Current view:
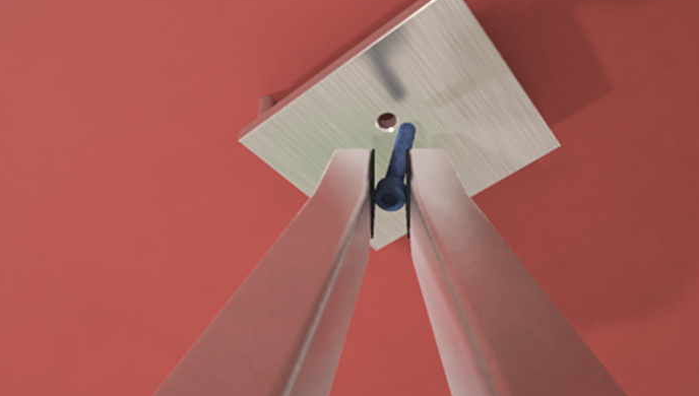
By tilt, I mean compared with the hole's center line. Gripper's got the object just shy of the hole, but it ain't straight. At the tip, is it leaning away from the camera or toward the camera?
Away
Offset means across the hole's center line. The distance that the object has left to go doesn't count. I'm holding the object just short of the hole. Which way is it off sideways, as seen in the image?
Right.
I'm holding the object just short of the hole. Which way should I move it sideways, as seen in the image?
Left.
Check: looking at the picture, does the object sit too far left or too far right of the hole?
Too far right
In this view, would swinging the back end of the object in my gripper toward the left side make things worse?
Yes
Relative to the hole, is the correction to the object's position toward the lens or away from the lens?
Away from the lens
